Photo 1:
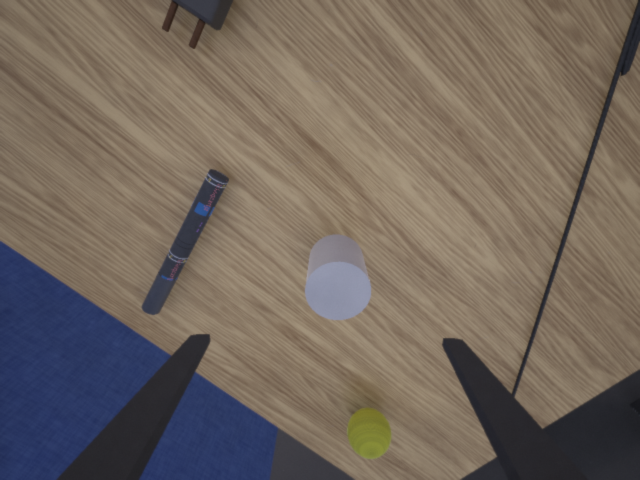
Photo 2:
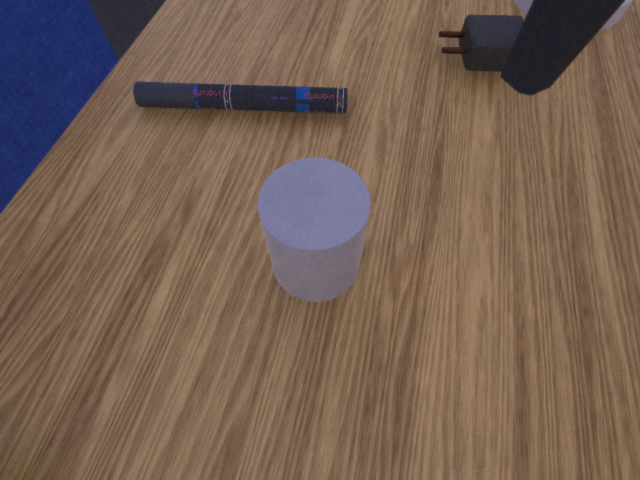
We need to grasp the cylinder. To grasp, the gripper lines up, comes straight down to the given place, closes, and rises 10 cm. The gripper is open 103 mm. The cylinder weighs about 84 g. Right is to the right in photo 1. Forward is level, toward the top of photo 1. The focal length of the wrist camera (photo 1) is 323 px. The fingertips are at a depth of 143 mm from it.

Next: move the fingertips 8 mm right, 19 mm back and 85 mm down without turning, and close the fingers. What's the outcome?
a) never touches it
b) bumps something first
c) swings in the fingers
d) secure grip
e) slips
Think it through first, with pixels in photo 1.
Open fingertips: (264, 284) and (410, 286)
Their height above the table: 51 mm
Way in: clear.
The fingers overlap it by 5 mm from their tips.
Width at the pads: 45 mm
Once gripped, the pads press on it head-on.
Weight: about 84 g
Center of mass: (336, 274), 2 mm horizontally from the middle of where it's gripped
The pads can hold that.
Answer: d
